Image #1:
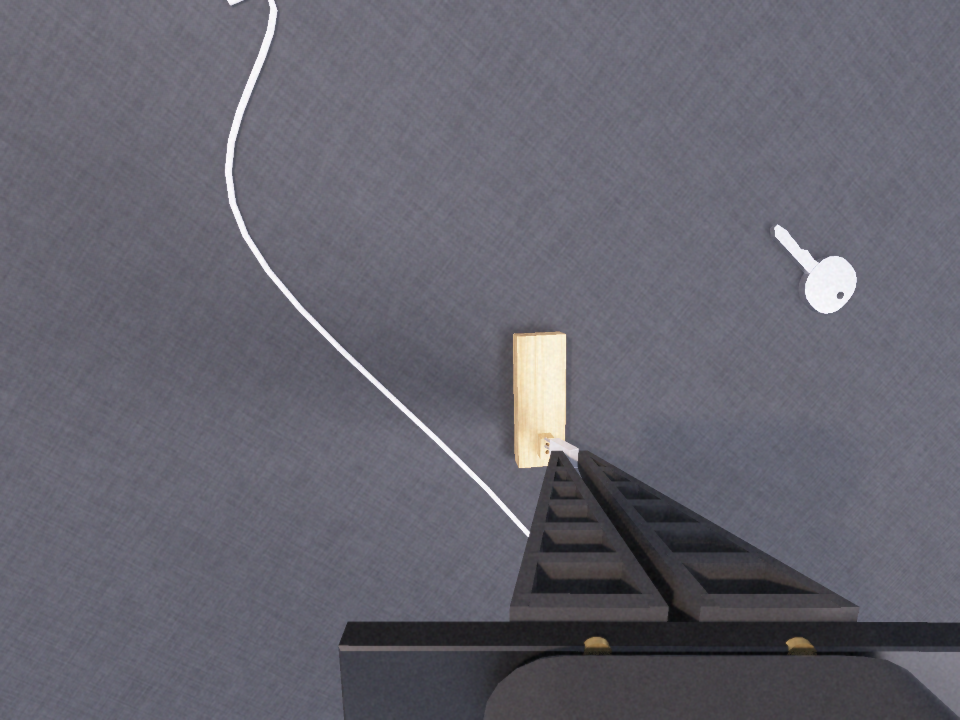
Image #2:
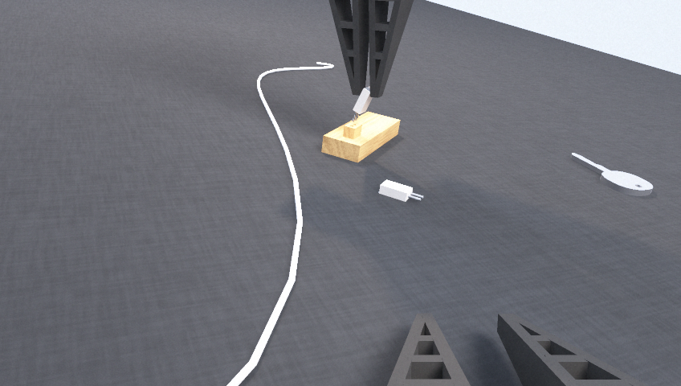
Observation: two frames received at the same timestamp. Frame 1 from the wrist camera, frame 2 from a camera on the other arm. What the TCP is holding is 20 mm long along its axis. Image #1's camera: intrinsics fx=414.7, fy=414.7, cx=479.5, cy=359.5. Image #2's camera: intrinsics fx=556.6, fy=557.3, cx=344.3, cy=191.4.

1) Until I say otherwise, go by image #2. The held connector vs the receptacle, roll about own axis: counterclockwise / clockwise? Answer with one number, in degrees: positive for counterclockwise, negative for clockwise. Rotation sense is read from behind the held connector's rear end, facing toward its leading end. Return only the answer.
-2
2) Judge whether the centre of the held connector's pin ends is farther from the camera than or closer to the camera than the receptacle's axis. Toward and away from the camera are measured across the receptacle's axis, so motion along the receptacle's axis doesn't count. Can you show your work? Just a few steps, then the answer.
Image #2: leading end at [354, 120], receptacle at [353, 125]
Image #1: leading end at [545, 442], receptacle at [547, 448]
Let g be the gap along the axis, d the offset away from image #2's camera, and s the offset to the right in image #2
s ≈ 0.1 mm
In image #2 it looks 2.4 mm out along the axis: 0.95 g + 0.31 d = 2.4
In image #1 it looks -2.7 mm out along the axis: 0.47 g - 0.87 d + 0.15 s = -2.7
Solving: g = 1.3 mm, d = 3.8 mm
Final answer: Farther
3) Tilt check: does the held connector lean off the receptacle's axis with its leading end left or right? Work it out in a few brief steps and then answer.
Leading end at [354, 120]
10 mm back along its center line: [361, 105]
If it were straight, that would be at [356, 103]
The difference has a component of 5.5 px right
At about 1.83 px/mm, that's 5.5 / 1.83 = 3.0 mm
Its rear end leans asin(3.0 / 10) = 17° that way, so its leading end points left
Final answer: Left
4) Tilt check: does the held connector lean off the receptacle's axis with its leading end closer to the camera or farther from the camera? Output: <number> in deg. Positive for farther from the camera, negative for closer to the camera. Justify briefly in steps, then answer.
Leading end at [354, 120]
10 mm back along its center line: [361, 105]
If it were straight, that would be at [356, 103]
The difference has a component of 0.5 px closer to the camera
At about 0.5 px/mm, that's 0.5 / 0.5 = 1.0 mm
Its rear end leans asin(1.0 / 10) = 6° that way, so its leading end points farther from the camera
Final answer: 6
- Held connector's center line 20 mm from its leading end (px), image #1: [573, 458]
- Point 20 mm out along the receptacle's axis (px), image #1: [561, 468]
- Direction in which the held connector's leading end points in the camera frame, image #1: [-0.43, -0.15, 0.89]
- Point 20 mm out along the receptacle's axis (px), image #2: [358, 89]
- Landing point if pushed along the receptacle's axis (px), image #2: [353, 123]
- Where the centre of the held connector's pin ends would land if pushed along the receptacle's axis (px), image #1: [544, 441]
